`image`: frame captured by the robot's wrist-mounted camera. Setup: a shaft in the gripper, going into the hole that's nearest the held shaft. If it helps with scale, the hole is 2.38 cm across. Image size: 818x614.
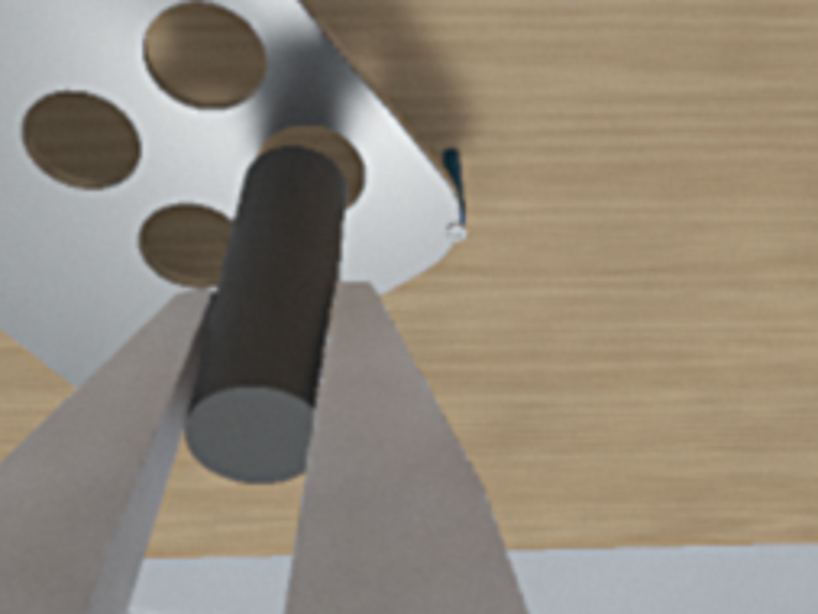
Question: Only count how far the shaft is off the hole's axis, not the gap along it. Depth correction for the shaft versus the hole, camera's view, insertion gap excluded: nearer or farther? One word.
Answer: farther

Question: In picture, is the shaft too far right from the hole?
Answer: No

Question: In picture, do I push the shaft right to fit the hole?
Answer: Yes
